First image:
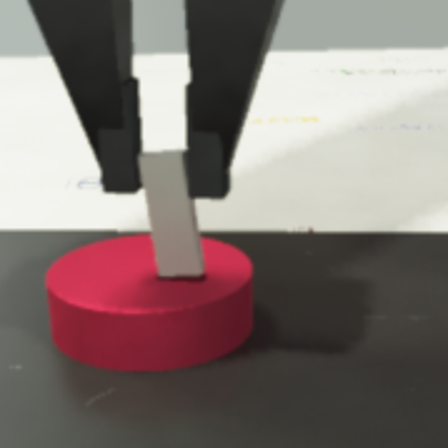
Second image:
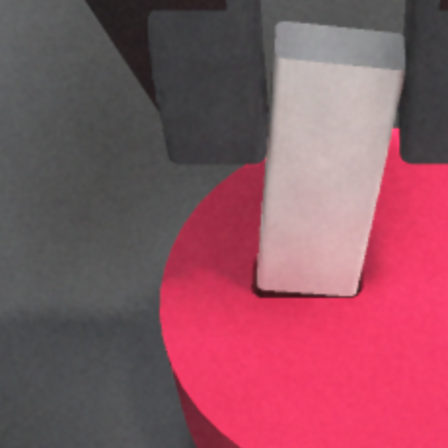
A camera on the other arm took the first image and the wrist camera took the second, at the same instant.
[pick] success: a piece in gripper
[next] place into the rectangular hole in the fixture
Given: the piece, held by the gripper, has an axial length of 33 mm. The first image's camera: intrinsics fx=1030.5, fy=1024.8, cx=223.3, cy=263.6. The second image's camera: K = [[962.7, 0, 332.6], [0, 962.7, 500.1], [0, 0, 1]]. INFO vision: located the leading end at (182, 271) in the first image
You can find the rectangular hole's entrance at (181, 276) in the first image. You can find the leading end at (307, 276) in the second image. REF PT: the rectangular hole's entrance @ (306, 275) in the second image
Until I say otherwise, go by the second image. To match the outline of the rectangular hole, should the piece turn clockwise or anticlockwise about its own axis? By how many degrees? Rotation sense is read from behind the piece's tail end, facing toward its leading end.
0°
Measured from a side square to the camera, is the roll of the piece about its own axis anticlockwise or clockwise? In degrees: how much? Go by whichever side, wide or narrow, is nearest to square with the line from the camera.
anticlockwise, 6°
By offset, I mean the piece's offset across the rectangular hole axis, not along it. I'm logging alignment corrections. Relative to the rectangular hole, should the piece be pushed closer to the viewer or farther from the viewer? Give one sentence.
It should be pushed farther from the viewer.
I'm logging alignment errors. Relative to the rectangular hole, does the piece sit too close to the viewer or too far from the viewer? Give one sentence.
It sits too close to the viewer.
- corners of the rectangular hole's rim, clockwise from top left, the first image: (160, 269), (209, 273), (203, 282), (153, 278)
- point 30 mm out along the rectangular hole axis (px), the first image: (176, 167)
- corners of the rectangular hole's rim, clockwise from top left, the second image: (252, 255), (361, 255), (361, 296), (250, 296)
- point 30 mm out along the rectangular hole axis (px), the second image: (299, 72)
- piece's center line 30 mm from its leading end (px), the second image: (337, 72)
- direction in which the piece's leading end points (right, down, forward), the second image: [-0.12, 0.44, 0.89]
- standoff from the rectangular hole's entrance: 0.9 mm
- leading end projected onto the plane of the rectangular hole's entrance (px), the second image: (307, 281)
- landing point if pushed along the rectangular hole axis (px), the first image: (182, 274)
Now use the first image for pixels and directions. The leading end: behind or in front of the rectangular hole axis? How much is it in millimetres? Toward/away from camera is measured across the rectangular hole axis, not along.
behind, 0.8 mm
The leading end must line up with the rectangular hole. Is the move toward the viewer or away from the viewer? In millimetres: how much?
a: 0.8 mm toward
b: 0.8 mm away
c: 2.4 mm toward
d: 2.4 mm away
a
